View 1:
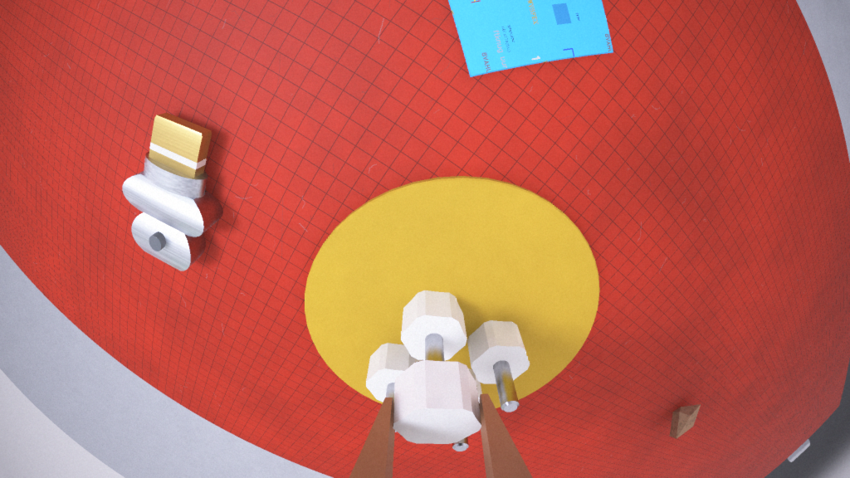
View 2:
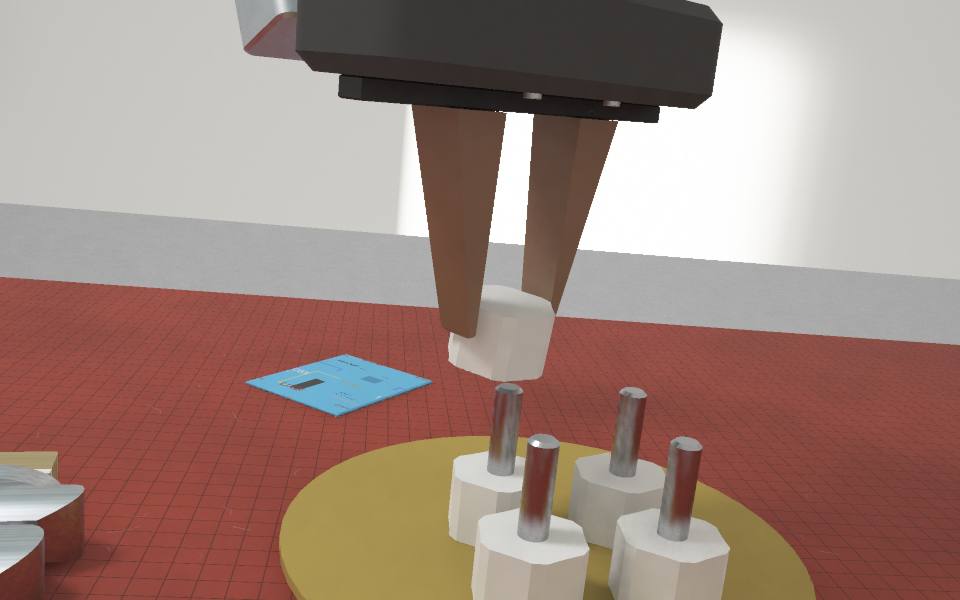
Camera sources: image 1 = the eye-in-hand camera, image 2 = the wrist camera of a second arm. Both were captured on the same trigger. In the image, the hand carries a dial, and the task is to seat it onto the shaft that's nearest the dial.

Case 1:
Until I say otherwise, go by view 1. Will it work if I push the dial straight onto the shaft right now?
No. Swing the dial's back end 7° toward the viewer, pivoting on its leading end. Move the dial 7.9 mm away from the viewer. Then push it straight on.
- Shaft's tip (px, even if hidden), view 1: x=435, y=384
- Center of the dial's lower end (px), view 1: x=435, y=382
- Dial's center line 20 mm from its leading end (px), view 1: x=437, y=426
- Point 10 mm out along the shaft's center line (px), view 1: x=436, y=402
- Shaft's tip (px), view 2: x=509, y=386
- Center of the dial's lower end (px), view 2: x=494, y=361
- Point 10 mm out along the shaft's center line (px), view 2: x=512, y=355
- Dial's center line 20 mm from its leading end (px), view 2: x=506, y=302
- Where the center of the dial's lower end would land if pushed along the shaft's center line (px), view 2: x=492, y=379
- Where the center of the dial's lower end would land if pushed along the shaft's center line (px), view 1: x=435, y=371

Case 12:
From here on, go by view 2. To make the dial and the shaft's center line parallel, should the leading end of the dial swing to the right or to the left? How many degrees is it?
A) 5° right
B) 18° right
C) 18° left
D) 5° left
A

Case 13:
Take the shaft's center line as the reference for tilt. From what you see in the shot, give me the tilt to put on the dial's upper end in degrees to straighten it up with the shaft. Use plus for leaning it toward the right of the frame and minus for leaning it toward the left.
-5°

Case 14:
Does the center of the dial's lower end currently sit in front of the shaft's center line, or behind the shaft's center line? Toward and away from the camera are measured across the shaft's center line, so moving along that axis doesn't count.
Behind
